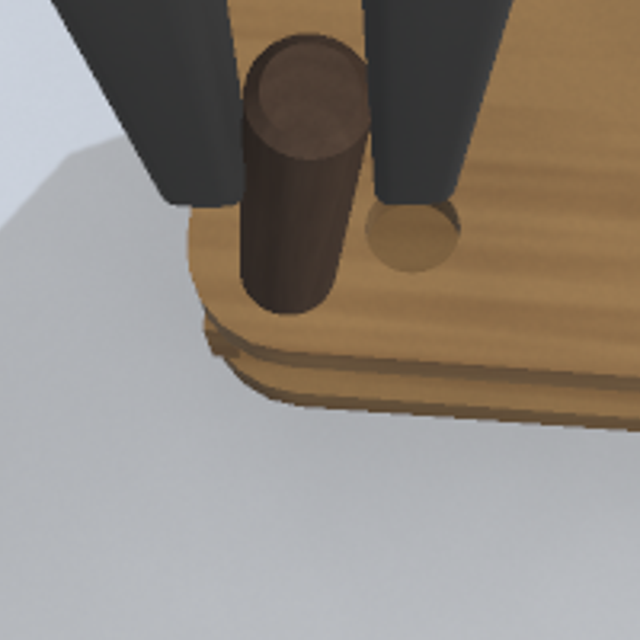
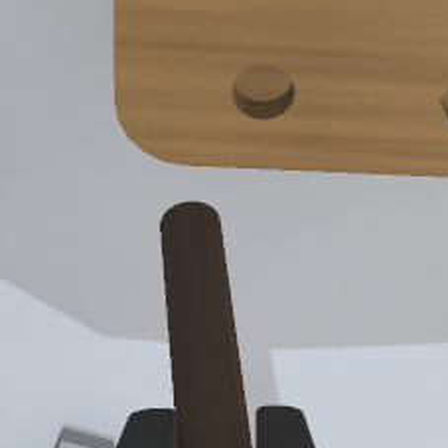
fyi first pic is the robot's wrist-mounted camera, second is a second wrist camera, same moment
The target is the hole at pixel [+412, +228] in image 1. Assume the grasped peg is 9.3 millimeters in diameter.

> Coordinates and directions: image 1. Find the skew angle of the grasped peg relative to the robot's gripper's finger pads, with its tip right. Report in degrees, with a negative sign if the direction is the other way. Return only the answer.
-6

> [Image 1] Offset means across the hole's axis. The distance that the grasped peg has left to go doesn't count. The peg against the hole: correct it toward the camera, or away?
away

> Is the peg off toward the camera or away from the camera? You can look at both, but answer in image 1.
toward the camera

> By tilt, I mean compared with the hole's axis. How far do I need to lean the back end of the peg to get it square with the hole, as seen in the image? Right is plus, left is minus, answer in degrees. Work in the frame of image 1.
-5°

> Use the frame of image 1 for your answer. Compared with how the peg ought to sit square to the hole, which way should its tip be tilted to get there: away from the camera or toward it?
Toward it

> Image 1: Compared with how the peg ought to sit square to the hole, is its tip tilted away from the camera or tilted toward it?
Away from the camera
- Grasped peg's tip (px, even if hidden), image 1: (287, 270)
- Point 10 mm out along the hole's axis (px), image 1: (411, 194)
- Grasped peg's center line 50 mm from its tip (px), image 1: (307, 111)
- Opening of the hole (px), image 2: (263, 92)
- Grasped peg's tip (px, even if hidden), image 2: (189, 219)
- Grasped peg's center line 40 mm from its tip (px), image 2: (212, 426)
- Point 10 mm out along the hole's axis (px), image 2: (264, 124)
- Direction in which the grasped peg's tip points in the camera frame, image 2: [-0.11, -0.61, 0.79]
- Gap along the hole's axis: 19.0 mm
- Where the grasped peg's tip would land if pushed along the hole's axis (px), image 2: (194, 153)
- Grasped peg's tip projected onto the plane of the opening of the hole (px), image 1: (301, 329)

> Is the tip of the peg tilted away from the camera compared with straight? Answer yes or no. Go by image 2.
no
